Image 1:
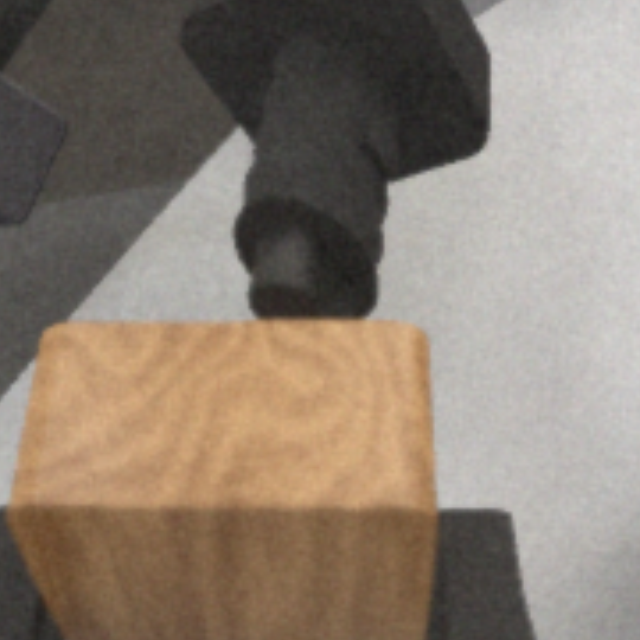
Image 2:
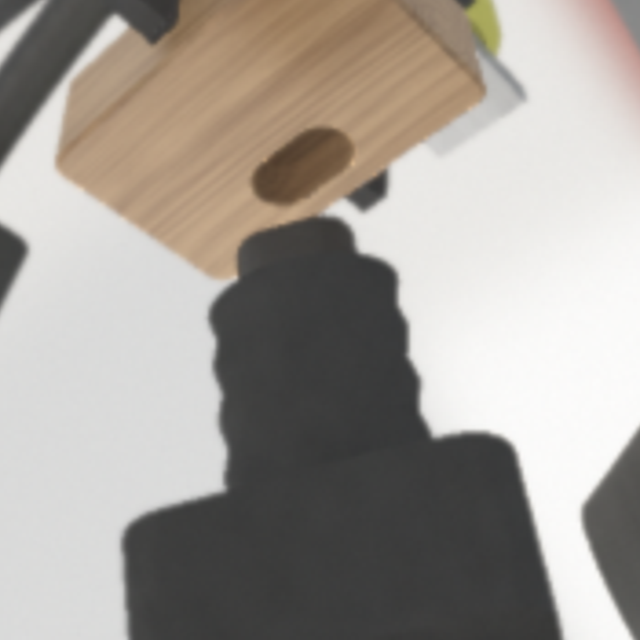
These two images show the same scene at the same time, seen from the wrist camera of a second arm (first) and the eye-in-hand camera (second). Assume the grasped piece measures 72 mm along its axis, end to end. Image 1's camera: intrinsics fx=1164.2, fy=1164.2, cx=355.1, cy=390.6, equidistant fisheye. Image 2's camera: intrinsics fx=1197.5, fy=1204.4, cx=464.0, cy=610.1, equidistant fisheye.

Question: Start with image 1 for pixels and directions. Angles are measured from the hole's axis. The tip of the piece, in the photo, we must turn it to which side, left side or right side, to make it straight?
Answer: right

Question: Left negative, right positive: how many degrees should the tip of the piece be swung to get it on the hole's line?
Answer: 5.3°

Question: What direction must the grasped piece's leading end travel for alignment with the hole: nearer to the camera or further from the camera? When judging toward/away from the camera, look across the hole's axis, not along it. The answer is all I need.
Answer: Nearer

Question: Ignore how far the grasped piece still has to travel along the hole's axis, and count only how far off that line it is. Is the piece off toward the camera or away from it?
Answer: away

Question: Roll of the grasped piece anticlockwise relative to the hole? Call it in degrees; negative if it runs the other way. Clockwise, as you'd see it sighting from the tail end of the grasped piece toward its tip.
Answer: -28.0
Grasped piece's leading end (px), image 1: (297, 324)
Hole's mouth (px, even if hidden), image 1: (334, 470)
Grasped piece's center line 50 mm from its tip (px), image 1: (344, 47)
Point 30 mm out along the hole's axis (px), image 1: (337, 242)
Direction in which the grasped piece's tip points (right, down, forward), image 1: [-0.09, 0.79, -0.60]
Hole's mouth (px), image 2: (302, 167)
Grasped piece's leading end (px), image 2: (294, 243)
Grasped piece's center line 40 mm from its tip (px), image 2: (341, 543)
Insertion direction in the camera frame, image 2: [-0.13, -0.86, 0.50]
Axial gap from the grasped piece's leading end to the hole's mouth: 19.4 mm
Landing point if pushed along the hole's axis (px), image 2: (289, 142)
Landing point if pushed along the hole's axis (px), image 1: (291, 478)
